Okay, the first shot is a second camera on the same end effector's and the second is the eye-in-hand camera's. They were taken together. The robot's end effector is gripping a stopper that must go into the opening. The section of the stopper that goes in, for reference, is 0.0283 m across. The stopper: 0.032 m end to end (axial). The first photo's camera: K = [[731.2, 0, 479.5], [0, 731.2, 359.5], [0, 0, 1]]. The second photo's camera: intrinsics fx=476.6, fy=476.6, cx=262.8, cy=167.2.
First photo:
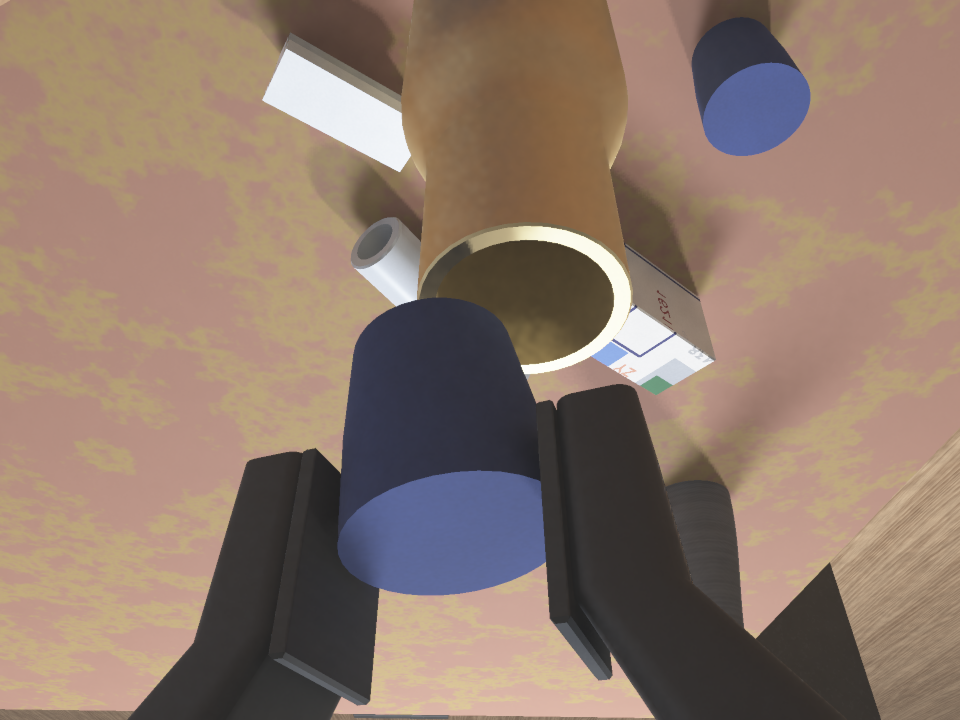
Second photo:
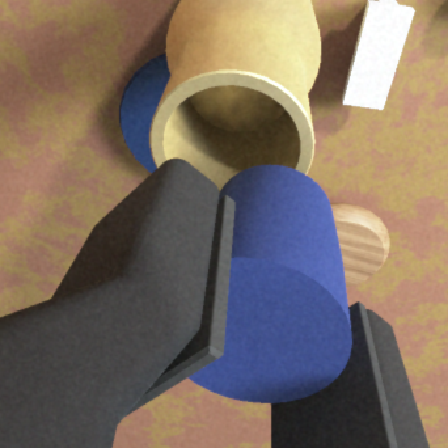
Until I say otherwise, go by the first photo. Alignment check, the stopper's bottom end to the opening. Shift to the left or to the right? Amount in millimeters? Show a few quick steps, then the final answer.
Leading end at (433, 357), opening at (524, 308)
Gap along the axis ≈ 7.8 mm
Pushed straight in, it lands at (435, 320)
Its miss has a component of 89.2 px to the left
Scale that way ≈ 6.15 px/mm
Offset = 89.2 / 6.15 = 14.5 mm
Answer: Right, 14.5 mm
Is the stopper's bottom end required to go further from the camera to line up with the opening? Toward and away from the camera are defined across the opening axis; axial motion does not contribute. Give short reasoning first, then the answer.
The first photo: leading end at (433, 357), opening at (524, 308)
The second photo: leading end at (273, 217), opening at (232, 148)
Let g be the gap along the axis, d the offset away from the first photo's camera, and s the offset to the right in the first photo
s ≈ -14.5 mm
In the first photo it looks 6.8 mm out along the axis: 0.72 g + 0.69 d + 0.06 s = 6.8
In the second photo it looks 13.2 mm out along the axis: 0.53 g - 0.46 d - 0.72 s = 13.2
Solving: g = 7.8 mm, d = 3.0 mm
Answer: No
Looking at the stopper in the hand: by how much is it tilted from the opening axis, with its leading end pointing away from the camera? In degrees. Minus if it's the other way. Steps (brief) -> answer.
If it were straight, the stopper would be seen about 50° from end-on
It's seen about 46° from end-on
Its rear end leans 50 - 46 = 4° nearer to the camera, so its leading end points further from the camera
Answer: 4
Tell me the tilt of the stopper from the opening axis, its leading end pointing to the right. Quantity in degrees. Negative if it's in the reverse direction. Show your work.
Leading end at (433, 357)
30 mm back along its center line: (455, 523)
If it were straight, that would be at (423, 531)
The difference has a component of 32.0 px to the right
At about 7.68 px/mm, that's 32.0 / 7.68 = 4.2 mm
Its rear end leans asin(4.2 / 30) = 8° that way, so its leading end points to the left
Answer: -8
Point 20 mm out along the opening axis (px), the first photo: (529, 408)
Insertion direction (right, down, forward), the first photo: [0.00, -0.77, 0.64]
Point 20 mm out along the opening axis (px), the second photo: (224, 208)
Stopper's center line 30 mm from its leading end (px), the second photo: (253, 324)
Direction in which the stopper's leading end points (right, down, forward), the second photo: [0.12, -0.46, 0.88]
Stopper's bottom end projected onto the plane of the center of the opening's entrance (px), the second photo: (272, 194)
